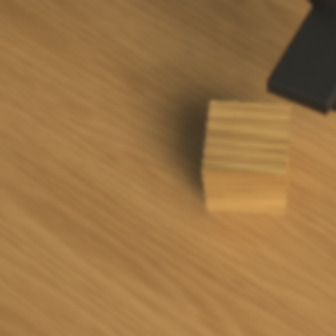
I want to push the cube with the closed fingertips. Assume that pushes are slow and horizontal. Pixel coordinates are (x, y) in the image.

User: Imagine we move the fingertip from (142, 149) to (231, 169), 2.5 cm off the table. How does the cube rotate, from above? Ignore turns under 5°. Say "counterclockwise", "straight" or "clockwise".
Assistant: counterclockwise

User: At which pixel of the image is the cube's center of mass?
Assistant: (248, 158)

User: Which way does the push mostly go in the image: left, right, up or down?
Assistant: right
